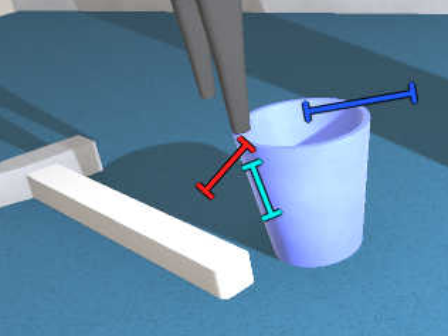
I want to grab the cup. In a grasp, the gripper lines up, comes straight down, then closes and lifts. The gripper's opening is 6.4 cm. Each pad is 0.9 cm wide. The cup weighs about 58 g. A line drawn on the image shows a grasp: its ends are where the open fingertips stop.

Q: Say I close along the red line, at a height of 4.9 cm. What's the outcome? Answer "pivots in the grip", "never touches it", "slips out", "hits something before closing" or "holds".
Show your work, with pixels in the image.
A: Open fingertips: (205, 191) and (246, 144)
Way in: clear.
Between the pads: nothing. They close 0.9 cm to the side of it.
Answer: never touches it
